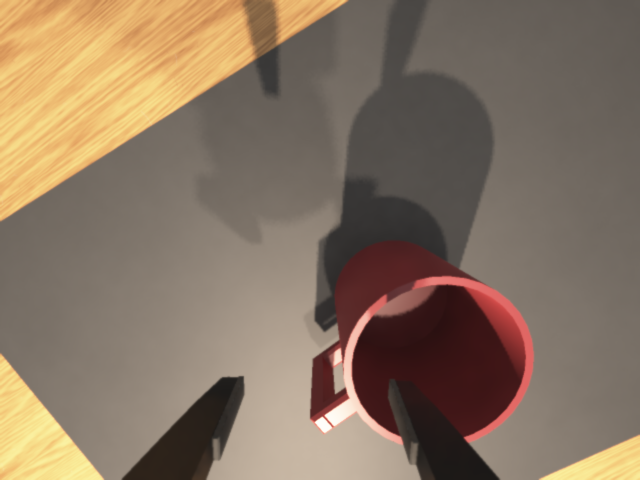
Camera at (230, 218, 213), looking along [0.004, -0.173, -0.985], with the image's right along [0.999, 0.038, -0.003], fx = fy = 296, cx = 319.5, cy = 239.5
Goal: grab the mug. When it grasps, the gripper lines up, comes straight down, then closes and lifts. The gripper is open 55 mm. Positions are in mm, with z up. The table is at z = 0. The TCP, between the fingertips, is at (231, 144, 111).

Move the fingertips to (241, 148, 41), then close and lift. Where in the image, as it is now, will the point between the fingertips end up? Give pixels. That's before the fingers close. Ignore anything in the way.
(334, 305)

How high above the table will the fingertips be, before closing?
41 mm

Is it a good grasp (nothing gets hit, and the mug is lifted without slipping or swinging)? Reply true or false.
true
